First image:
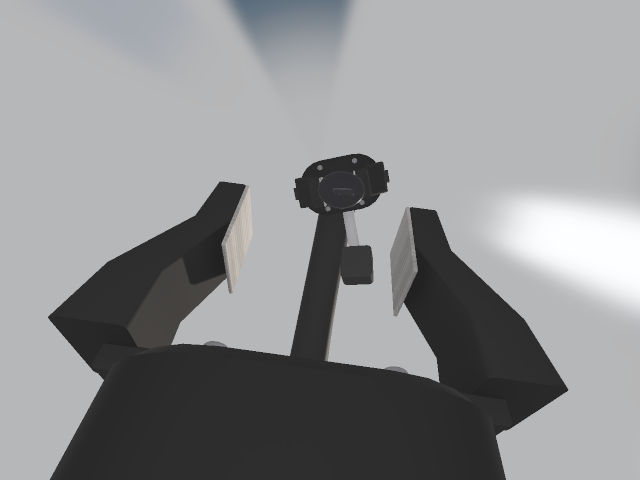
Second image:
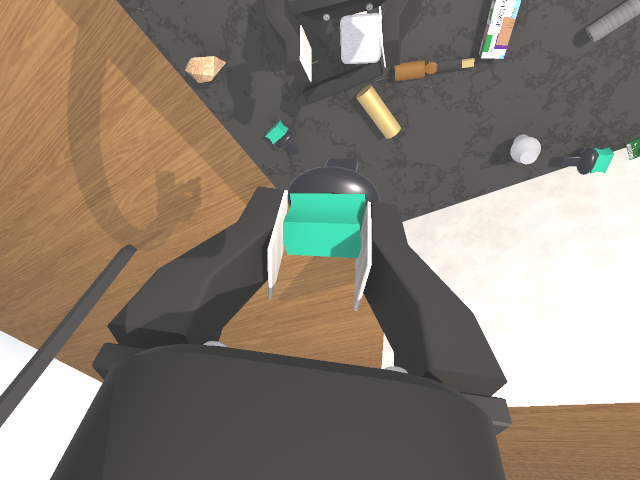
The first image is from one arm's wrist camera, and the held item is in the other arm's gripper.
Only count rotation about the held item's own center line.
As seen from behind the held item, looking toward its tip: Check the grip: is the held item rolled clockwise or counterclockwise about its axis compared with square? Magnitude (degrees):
counterclockwise, 14°
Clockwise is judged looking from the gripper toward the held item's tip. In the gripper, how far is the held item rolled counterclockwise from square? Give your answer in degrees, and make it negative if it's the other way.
+14
